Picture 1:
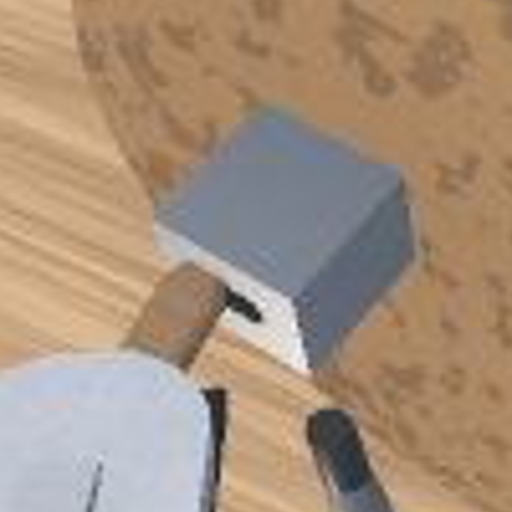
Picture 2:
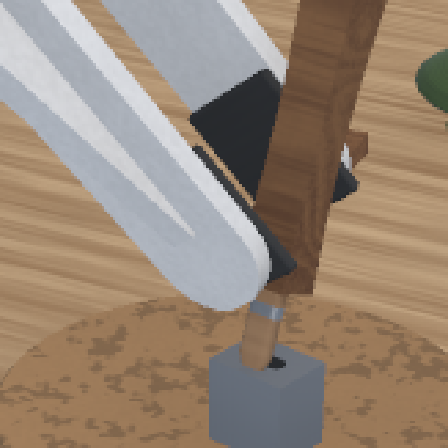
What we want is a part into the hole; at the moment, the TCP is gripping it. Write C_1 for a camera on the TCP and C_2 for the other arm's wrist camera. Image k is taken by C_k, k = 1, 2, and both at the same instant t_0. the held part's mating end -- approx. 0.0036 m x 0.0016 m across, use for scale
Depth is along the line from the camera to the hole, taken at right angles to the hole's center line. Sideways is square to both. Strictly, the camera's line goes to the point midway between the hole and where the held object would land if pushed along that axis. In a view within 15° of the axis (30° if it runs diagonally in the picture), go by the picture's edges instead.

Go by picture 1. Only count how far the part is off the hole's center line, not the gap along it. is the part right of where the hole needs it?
no
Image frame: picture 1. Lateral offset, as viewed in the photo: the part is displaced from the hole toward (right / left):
Left
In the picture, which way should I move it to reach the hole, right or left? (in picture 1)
right
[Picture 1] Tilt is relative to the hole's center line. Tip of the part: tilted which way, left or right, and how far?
11° to the left
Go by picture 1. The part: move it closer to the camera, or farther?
Farther
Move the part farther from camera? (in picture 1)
Yes
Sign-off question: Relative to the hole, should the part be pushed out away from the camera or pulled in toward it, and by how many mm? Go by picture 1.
Out away from the camera, 2.2 mm
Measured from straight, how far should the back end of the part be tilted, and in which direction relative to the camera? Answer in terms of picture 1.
18°, toward the camera
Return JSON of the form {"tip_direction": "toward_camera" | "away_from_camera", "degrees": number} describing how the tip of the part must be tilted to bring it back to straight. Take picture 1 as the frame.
{"tip_direction": "away_from_camera", "degrees": 18}
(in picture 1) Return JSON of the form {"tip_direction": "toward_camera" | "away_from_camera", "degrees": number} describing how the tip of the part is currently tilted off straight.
{"tip_direction": "toward_camera", "degrees": 18}
